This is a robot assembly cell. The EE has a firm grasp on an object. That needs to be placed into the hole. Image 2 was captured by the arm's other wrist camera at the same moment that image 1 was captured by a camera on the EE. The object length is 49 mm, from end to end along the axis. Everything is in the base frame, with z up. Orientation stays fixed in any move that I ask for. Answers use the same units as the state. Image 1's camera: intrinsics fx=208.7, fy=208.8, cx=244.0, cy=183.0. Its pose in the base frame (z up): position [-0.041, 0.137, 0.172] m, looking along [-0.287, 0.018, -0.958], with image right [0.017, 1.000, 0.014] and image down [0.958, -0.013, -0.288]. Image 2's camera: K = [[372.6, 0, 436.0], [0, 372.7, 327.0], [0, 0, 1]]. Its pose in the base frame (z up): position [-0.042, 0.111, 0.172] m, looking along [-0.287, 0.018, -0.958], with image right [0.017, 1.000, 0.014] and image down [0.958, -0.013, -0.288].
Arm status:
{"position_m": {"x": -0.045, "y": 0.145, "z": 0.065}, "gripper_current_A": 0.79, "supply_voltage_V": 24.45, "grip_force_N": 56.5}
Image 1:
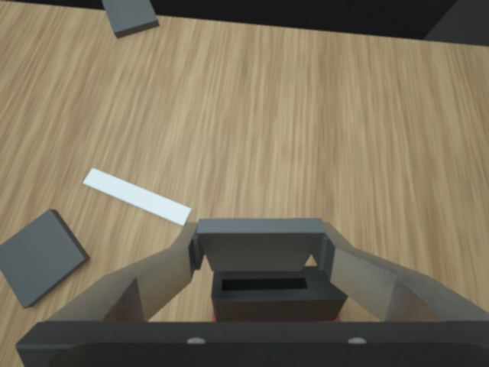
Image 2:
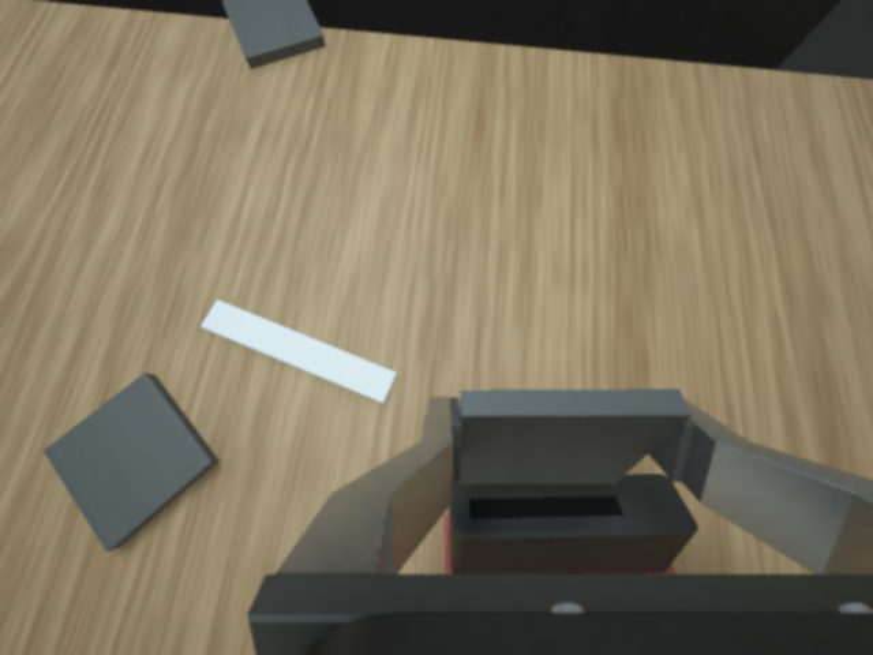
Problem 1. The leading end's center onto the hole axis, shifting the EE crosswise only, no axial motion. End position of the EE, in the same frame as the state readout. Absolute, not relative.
{"x": -0.042, "y": 0.150, "z": 0.067}
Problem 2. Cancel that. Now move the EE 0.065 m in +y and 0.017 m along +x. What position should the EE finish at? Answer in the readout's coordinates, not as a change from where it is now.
{"x": -0.028, "y": 0.210, "z": 0.065}
